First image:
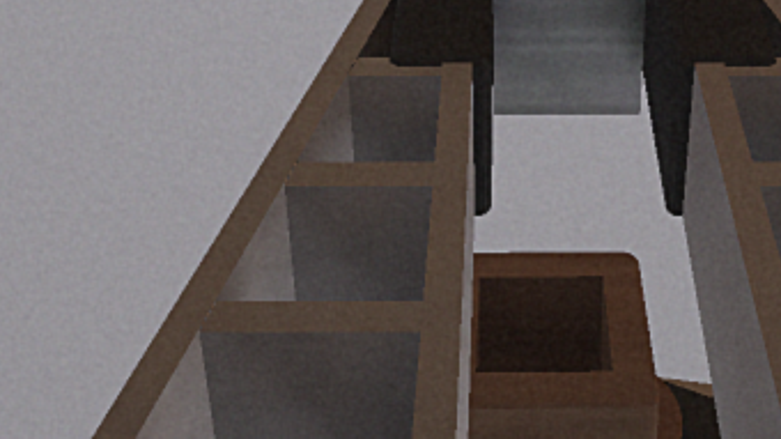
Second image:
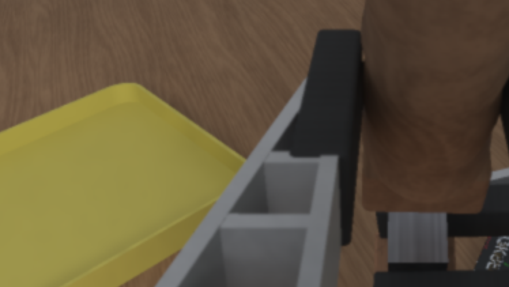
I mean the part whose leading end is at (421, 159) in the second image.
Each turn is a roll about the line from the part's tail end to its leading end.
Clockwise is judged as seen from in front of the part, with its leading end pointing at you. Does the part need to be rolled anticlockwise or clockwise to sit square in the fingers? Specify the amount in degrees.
0 degrees
